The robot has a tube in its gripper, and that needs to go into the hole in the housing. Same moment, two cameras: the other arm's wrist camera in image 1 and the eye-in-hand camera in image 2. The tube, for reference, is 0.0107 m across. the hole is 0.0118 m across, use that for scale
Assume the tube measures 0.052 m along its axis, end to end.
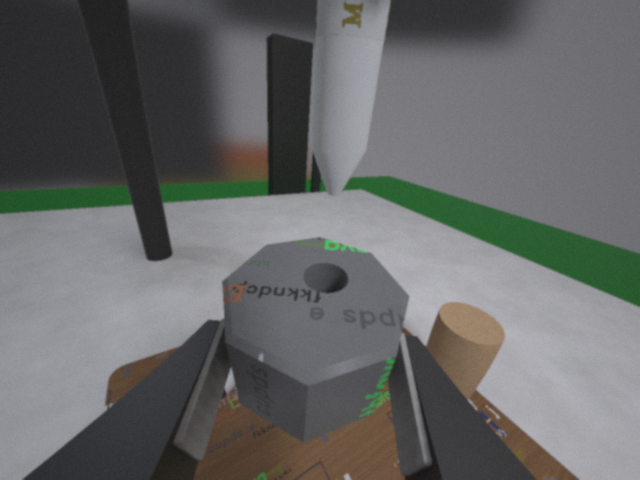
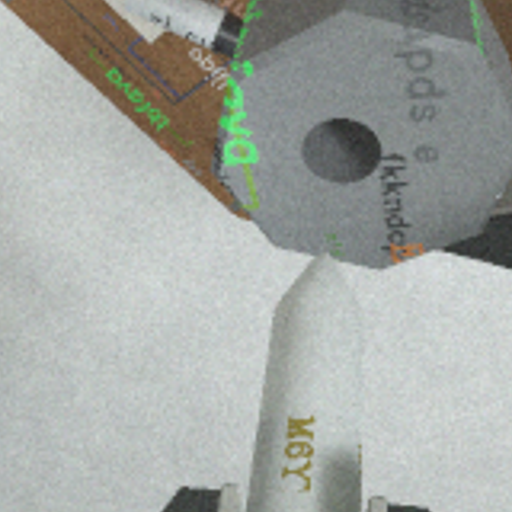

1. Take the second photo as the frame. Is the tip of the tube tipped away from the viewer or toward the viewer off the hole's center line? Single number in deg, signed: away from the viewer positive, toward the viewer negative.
0
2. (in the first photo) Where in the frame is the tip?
[333, 193]
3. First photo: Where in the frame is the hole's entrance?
[325, 276]
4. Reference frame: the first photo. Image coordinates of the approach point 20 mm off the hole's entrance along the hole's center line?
[333, 207]
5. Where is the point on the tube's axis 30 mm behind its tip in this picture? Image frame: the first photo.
[352, 7]
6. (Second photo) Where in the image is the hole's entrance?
[341, 152]
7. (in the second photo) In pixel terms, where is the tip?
[323, 261]
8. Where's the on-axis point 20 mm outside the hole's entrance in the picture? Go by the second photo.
[335, 244]
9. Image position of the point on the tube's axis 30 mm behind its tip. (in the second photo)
[306, 474]
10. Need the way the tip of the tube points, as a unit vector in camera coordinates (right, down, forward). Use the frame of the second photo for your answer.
[0.06, -0.66, 0.75]
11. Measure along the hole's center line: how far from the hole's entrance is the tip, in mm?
22.7 mm
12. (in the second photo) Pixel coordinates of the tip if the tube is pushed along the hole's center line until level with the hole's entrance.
[332, 153]
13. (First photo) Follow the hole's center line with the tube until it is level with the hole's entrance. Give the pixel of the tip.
[325, 273]
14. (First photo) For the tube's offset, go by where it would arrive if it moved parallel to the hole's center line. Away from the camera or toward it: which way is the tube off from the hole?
away
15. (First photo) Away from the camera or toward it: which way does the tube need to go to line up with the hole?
toward
